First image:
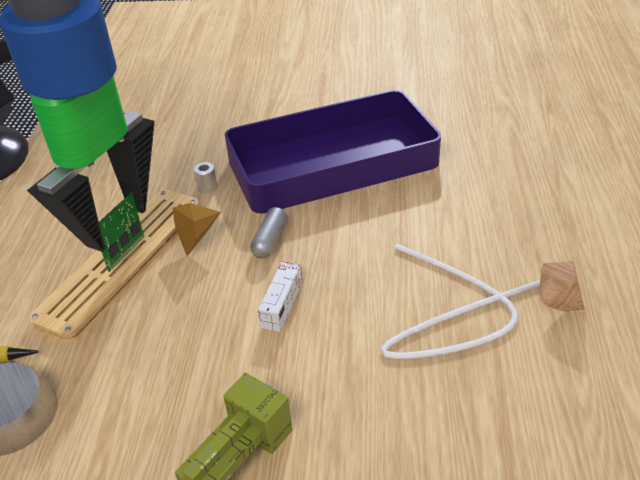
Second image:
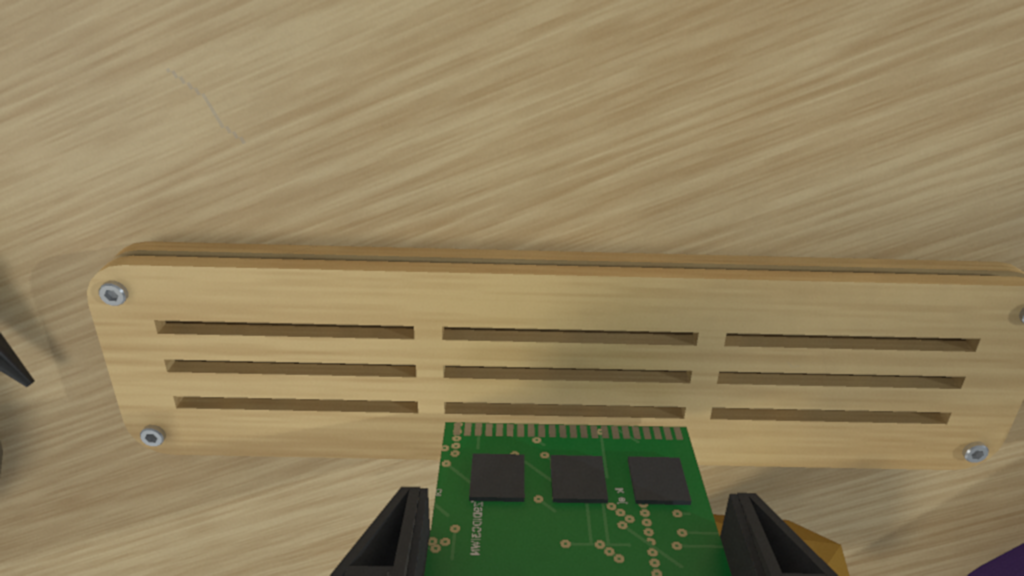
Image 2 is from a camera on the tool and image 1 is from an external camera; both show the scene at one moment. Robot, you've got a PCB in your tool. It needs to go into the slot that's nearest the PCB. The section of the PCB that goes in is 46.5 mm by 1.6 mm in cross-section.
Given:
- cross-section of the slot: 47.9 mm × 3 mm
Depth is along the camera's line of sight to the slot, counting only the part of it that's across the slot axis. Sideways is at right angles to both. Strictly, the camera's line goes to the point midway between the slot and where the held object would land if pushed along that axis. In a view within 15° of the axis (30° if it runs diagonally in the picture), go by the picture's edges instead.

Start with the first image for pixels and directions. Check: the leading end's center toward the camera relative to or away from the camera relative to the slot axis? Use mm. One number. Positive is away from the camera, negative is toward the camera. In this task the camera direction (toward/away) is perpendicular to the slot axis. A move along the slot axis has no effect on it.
0

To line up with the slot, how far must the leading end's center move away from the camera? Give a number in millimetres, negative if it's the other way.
0
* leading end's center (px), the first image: (126, 254)
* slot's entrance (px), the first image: (127, 258)
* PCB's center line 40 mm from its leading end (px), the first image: (115, 216)
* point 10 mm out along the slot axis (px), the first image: (125, 249)
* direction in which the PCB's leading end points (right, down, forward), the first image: [0.06, 0.74, 0.67]
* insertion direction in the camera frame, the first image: [0.06, 0.74, 0.67]
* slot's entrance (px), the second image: (565, 410)
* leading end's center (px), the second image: (565, 426)
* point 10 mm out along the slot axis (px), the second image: (567, 444)
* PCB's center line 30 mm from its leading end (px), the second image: (576, 551)
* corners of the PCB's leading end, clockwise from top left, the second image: (447, 421), (684, 426), (683, 432), (447, 427)
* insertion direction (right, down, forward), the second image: [0.00, -0.49, 0.87]
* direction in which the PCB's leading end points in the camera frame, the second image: [0.00, -0.49, 0.87]
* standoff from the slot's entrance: 5 mm
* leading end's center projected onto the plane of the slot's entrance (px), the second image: (564, 411)
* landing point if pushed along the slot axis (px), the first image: (128, 258)
